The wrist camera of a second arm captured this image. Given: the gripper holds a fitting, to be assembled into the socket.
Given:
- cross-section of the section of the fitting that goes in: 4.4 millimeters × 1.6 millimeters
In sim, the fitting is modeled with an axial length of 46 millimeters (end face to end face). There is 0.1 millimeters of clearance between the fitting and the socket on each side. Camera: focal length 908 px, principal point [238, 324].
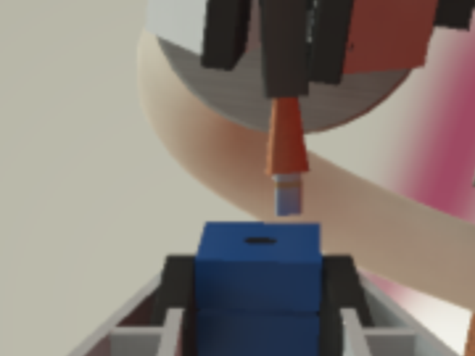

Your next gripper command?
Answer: Tilt the fitting's rear end 3 degrees right and 6 degrees closer to the camera, pivoting on its tip. Roll it 14 degrees clockwise, as seen from its rear end. Shift the fitting 4.3 mm left and 7.8 mm closer to the camera. Then guide it straight in.
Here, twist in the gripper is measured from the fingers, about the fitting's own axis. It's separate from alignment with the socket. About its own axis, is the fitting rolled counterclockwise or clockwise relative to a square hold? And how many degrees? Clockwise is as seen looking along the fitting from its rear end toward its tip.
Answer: Hard to tell from this view: somewhere between 13 degrees clockwise and 31 degrees counterclockwise. I'd look again from closer, or from another side.
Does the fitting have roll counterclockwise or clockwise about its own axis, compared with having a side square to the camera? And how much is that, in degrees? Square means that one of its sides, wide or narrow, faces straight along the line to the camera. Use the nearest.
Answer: Can't tell exactly from this view: somewhere between 22 degrees clockwise and 22 degrees counterclockwise. A closer look or another angle would help.
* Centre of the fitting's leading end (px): [288, 214]
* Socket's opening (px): [260, 240]
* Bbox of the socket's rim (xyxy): [245, 238, 275, 243]
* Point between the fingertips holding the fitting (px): [278, 13]
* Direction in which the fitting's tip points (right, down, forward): [0.05, 0.93, 0.36]
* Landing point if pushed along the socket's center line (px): [288, 221]
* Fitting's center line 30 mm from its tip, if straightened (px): [293, 13]
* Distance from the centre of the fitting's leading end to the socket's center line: 8.9 mm
